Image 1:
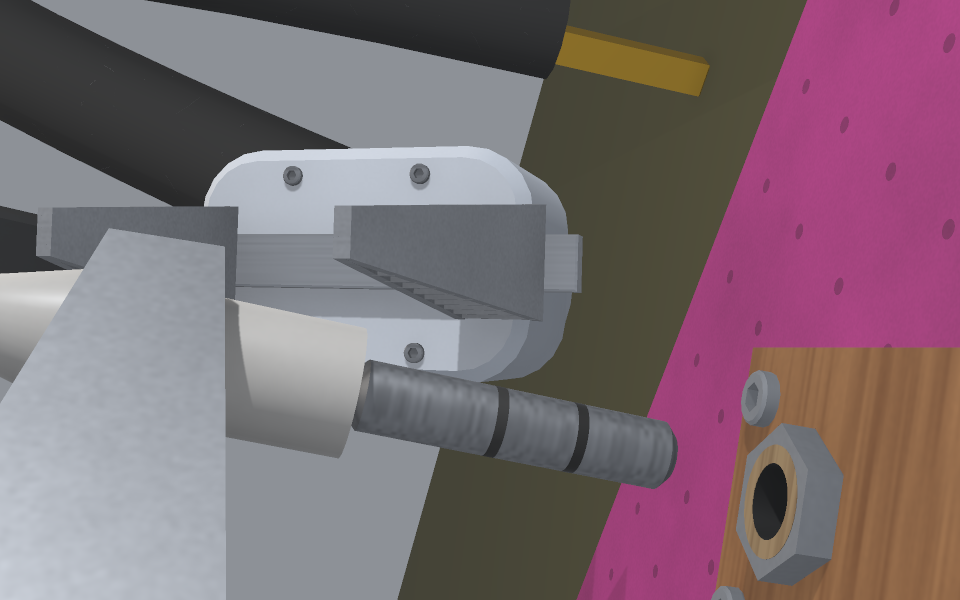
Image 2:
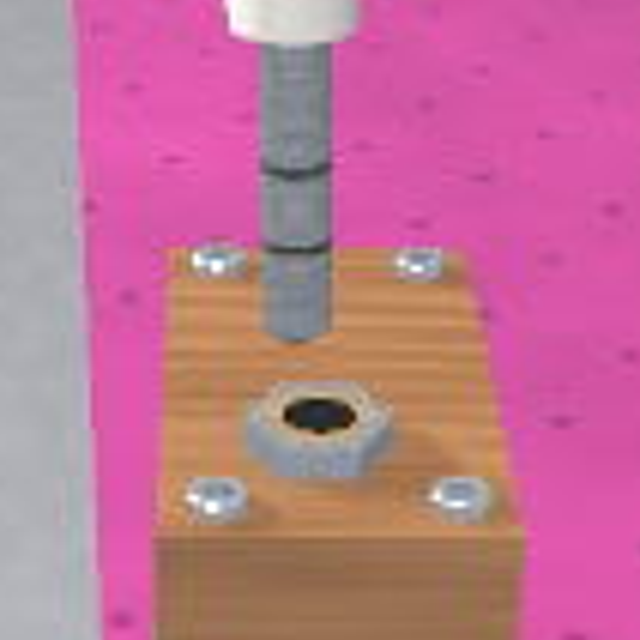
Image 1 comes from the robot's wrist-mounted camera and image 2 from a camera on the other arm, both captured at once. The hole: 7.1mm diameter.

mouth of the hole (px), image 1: (769, 501)
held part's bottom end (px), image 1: (667, 456)
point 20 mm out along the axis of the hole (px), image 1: (563, 467)
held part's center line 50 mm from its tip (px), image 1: (117, 345)
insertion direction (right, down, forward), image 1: [0.97, 0.18, 0.17]
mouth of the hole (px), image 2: (319, 415)
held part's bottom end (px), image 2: (297, 333)
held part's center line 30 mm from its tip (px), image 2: (294, 24)
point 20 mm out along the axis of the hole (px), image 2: (326, 225)
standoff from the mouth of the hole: 9.8 mm
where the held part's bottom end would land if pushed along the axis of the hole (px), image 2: (294, 425)
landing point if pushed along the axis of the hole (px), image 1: (765, 473)
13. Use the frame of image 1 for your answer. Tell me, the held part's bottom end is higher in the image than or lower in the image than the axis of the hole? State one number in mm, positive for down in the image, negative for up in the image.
-2.5
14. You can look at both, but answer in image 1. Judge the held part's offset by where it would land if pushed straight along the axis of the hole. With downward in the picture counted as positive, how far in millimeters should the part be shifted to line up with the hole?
+2.5 mm
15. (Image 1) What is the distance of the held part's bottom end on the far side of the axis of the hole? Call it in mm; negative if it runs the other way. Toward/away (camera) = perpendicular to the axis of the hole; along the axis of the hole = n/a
1.7
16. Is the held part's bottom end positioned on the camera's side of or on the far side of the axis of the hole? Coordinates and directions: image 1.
far side
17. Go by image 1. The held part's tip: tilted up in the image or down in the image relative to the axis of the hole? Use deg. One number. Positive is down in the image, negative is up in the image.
2
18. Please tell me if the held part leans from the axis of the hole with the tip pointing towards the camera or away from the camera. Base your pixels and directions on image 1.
away
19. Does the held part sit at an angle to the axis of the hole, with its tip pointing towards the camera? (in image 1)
no
